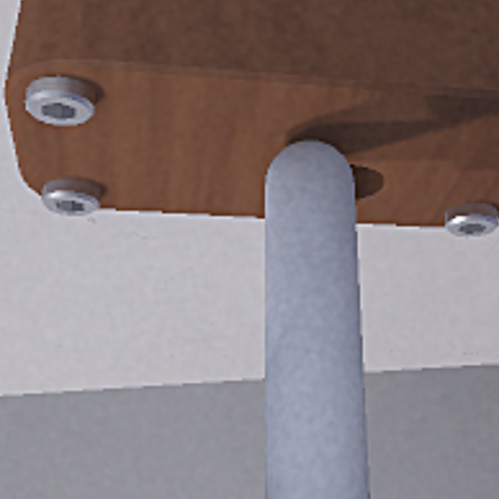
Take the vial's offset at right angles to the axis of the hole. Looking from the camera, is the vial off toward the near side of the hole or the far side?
Near side
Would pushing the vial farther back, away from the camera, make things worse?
No
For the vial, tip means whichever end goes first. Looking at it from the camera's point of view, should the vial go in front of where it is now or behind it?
behind
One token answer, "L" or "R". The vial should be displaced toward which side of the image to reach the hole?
R
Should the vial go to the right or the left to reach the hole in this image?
The right
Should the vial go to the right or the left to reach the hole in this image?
The right
